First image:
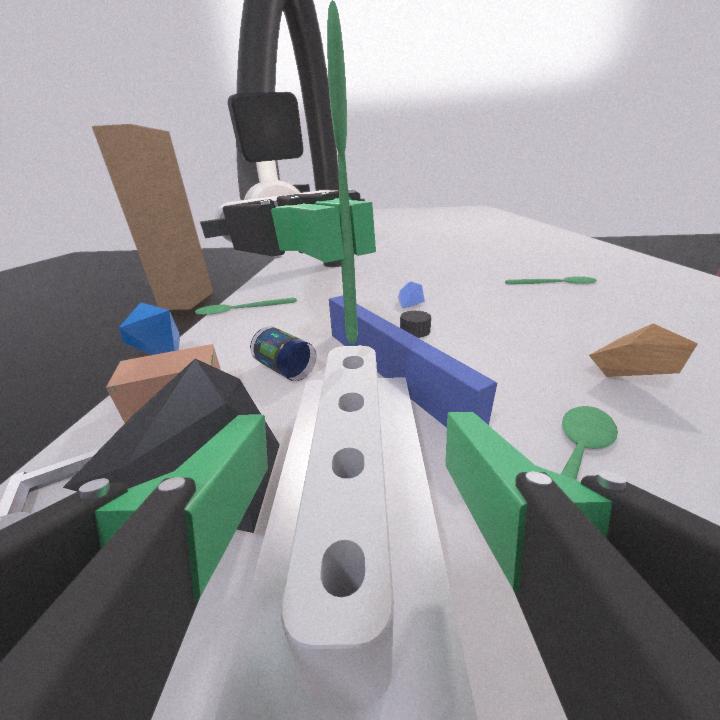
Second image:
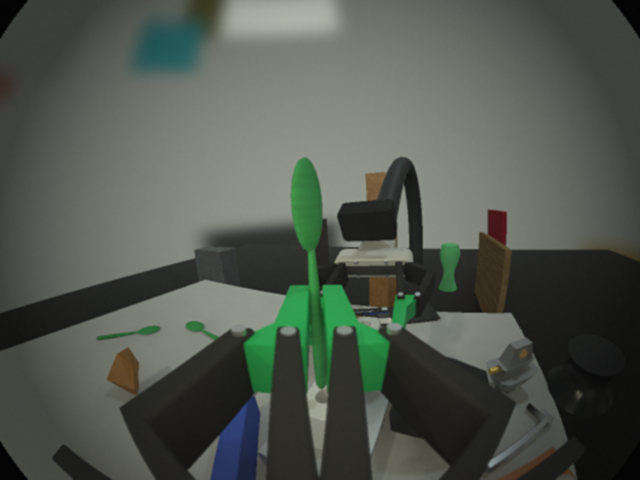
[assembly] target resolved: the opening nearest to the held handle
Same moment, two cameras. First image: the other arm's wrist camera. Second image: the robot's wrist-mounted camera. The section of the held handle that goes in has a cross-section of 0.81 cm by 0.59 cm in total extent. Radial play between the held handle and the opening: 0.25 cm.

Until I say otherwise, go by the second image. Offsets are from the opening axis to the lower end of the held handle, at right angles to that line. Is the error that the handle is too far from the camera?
No

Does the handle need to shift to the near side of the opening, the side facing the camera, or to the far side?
far

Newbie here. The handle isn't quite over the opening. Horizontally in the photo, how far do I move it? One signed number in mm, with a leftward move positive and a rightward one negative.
-1.1 mm

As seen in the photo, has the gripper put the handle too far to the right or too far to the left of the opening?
It has put it too far to the left.

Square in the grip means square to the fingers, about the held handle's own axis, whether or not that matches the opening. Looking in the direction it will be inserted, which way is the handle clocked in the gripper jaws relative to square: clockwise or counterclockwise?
Clockwise
